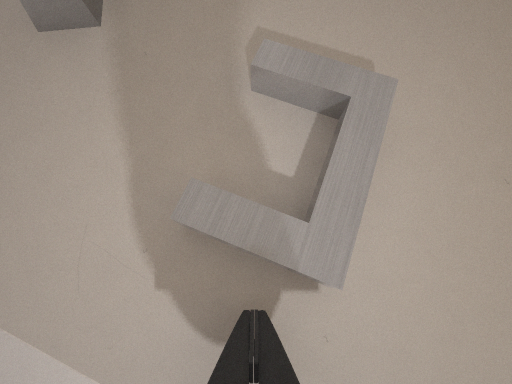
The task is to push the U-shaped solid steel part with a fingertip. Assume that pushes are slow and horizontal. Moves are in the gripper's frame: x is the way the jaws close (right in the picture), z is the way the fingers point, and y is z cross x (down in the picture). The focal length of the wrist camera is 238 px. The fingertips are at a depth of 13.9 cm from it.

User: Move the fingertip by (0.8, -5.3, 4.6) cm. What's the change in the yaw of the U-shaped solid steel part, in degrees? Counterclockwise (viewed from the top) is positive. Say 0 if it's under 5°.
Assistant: -7
